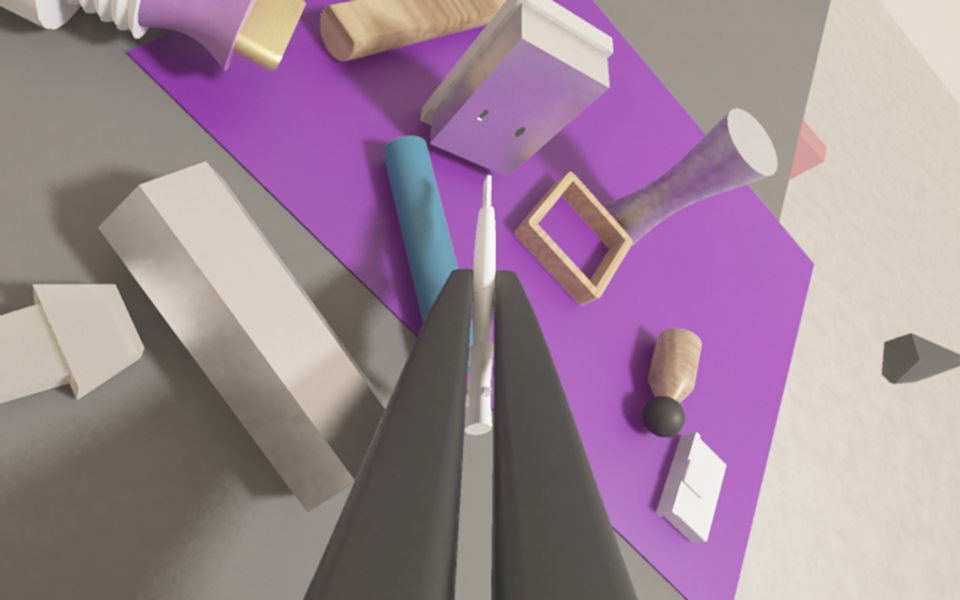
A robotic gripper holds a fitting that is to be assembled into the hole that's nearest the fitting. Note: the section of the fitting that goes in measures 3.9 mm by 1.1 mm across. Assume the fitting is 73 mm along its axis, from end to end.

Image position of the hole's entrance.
(483, 115)
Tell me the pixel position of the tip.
(487, 179)
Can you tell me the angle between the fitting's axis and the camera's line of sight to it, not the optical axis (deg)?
51 degrees
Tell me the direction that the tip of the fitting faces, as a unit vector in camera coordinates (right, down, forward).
[0.04, -0.88, 0.47]
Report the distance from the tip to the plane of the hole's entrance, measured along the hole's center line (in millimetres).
27.1 mm
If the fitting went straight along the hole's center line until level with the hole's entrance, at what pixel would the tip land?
(489, 107)
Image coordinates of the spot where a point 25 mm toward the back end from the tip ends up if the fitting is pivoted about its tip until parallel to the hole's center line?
(484, 254)
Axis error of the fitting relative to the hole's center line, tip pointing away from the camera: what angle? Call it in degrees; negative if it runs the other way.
3
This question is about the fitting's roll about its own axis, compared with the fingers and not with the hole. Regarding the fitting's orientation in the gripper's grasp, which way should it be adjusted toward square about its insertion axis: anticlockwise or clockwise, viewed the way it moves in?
Anticlockwise
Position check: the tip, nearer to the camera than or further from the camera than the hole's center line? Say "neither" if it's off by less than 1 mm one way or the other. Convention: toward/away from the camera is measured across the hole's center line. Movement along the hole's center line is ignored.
Nearer
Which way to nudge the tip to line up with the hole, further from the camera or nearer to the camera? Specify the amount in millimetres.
Further, 3.5 mm
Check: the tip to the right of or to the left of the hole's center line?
Right
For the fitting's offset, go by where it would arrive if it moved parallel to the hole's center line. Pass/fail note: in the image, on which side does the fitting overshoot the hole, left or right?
Right
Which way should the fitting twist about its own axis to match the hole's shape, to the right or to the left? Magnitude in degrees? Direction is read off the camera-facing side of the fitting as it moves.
Right, 16 degrees
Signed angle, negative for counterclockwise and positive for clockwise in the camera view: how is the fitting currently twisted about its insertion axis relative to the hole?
-16°
